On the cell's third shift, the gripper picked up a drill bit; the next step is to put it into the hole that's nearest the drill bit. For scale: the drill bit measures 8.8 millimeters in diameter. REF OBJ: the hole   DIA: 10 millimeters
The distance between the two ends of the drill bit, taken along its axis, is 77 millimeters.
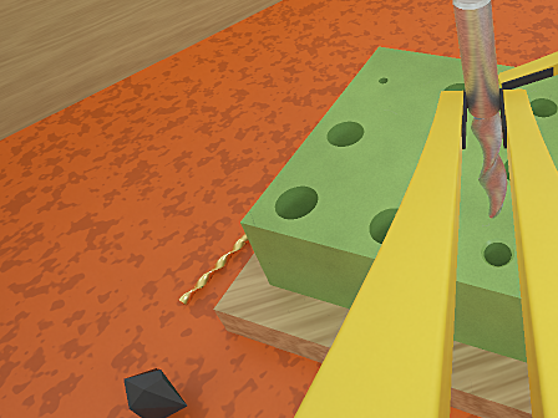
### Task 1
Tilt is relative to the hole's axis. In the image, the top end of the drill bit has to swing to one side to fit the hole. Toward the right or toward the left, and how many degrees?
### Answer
Toward the right, 4°

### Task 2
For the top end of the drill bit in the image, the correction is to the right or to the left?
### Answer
right

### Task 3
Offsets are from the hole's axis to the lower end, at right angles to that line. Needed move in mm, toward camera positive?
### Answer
-3.6 mm

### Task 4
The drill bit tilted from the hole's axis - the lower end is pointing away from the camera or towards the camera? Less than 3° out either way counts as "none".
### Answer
none

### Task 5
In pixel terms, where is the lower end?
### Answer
(496, 207)

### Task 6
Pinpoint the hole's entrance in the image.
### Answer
(497, 252)

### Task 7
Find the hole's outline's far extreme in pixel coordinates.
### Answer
(497, 240)

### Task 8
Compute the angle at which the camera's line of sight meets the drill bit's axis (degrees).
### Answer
37

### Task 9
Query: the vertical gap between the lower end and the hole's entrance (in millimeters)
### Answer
29.3

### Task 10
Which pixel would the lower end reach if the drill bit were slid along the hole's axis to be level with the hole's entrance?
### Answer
(496, 261)

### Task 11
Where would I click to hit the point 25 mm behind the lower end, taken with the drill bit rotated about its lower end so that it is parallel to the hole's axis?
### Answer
(495, 151)
